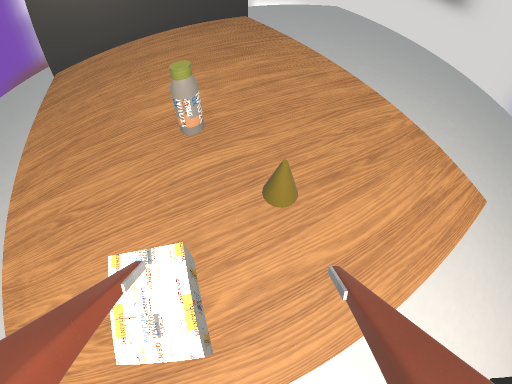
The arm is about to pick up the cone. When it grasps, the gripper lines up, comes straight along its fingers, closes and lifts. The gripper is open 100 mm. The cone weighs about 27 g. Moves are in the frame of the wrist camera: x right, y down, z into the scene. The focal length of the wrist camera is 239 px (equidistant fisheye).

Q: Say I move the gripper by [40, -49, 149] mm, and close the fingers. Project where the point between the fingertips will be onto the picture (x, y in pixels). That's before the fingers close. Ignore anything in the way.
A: [281, 184]

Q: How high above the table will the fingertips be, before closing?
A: 18 mm

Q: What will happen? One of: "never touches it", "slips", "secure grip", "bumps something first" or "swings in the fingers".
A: secure grip
